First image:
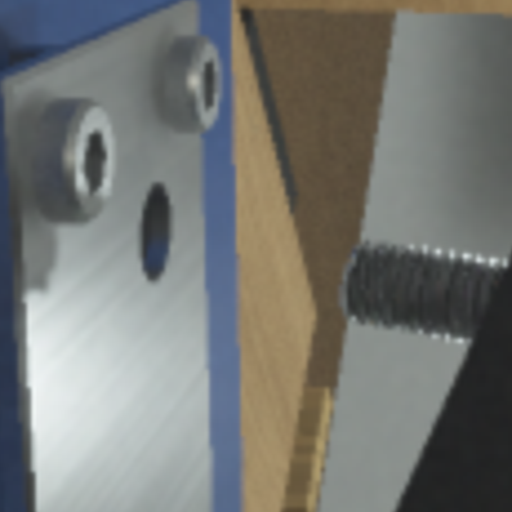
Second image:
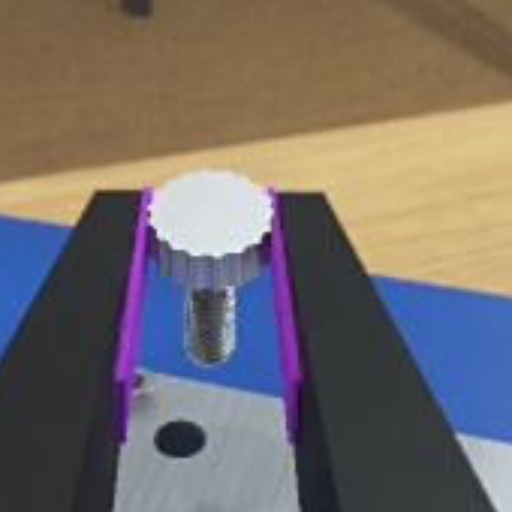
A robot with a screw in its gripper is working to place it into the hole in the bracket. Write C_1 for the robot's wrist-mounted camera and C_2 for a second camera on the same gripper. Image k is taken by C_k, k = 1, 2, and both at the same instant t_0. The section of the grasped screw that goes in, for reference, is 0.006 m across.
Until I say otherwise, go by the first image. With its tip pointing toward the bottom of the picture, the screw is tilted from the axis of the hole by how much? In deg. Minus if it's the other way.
-8
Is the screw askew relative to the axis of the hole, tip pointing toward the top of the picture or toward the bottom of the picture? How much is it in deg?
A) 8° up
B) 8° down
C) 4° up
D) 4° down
A
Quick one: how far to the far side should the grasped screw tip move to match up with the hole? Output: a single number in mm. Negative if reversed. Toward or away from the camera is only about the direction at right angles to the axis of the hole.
-2.1
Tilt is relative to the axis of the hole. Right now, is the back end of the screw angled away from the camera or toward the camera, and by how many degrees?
Toward the camera, 12 degrees
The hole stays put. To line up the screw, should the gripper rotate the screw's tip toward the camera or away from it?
Rotate the tip 12° toward the camera.
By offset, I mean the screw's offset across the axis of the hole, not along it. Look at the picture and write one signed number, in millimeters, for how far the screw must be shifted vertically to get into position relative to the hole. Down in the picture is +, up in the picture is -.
-2.9 mm
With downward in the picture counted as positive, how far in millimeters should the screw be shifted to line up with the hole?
-2.9 mm
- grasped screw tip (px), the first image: [357, 279]
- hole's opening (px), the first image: [156, 232]
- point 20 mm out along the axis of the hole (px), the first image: [453, 239]
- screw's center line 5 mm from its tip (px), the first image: [425, 291]
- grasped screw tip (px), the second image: [209, 347]
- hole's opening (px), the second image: [180, 438]
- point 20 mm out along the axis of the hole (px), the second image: [180, 300]
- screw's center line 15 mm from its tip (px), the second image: [210, 258]
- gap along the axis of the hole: 13.3 mm
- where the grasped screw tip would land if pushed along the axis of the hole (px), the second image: [208, 438]
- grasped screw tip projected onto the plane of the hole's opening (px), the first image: [163, 275]
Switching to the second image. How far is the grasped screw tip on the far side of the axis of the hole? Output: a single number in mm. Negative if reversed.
0.1
